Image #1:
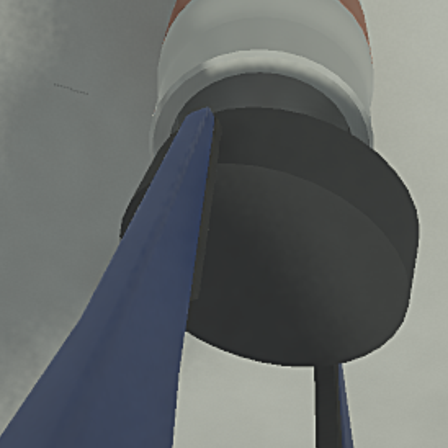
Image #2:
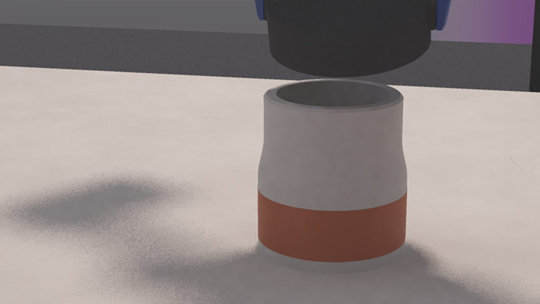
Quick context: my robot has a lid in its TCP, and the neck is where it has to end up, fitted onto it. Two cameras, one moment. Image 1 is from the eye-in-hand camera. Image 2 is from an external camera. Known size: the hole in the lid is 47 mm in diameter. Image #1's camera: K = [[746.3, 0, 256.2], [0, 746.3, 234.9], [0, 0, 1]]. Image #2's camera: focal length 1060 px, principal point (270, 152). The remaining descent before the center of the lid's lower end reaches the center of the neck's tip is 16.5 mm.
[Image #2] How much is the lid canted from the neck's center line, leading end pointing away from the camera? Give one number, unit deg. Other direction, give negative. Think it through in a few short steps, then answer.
If it were straight, the lid would be seen about 80° from end-on
It's seen about 66° from end-on
Its rear end leans 80 - 66 = 14° closer to the camera, so its leading end points farther from the camera
Answer: 14

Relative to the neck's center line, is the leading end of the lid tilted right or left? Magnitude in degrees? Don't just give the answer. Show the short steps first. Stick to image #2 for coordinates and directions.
Leading end at (349, 42)
10 mm back along its center line: (348, 13)
If it were straight, that would be at (350, 11)
The difference has a component of 2.1 px left
At about 3.15 px/mm, that's 2.1 / 3.15 = 0.7 mm
Its rear end leans asin(0.7 / 10) = 4° that way, so its leading end points right
Answer: Right, 4°

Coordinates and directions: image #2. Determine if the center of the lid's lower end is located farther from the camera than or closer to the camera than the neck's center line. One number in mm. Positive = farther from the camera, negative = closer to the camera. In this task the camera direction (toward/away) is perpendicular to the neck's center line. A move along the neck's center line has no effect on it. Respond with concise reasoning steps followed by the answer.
Image #2: leading end at (349, 42), neck at (333, 93)
Image #1: leading end at (279, 220), neck at (260, 155)
Let g be the gap along the axis, d the offset away from image #2's camera, and s the offset to the right in image #2
s ≈ 5.1 mm
In image #2 it looks 16.3 mm out along the axis: 0.97 g + 0.23 d = 16.3
In image #1 it looks 4.2 mm across the axis (right is positive): 0.73 d + 0.69 s = 4.2
Solving: g = 16.6 mm, d = 0.9 mm
Answer: 0.9

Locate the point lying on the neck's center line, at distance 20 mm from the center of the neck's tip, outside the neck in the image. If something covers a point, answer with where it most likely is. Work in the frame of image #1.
(257, 218)

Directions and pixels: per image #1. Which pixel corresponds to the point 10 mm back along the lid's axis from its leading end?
(266, 258)

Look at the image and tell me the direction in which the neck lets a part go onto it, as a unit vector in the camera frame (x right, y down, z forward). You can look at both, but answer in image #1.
[0.04, -0.65, 0.76]

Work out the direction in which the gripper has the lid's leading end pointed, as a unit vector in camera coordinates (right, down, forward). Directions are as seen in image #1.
[0.26, -0.70, 0.66]

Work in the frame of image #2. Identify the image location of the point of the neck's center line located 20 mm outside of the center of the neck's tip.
(334, 32)

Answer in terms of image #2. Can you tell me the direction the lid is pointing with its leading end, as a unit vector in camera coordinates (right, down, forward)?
[0.09, 0.87, 0.49]

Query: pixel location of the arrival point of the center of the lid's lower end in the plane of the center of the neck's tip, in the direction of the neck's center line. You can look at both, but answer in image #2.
(349, 92)

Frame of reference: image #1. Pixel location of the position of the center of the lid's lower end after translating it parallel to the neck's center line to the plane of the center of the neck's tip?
(280, 168)

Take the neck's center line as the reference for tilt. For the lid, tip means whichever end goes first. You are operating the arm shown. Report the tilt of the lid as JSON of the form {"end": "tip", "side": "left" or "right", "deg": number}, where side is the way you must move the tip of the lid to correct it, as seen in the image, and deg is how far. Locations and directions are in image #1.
{"end": "tip", "side": "left", "deg": 13}

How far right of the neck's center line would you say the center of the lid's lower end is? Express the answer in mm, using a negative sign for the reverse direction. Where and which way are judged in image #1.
4.2

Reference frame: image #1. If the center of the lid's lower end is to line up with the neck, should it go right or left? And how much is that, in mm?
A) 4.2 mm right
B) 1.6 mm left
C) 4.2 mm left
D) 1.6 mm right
C
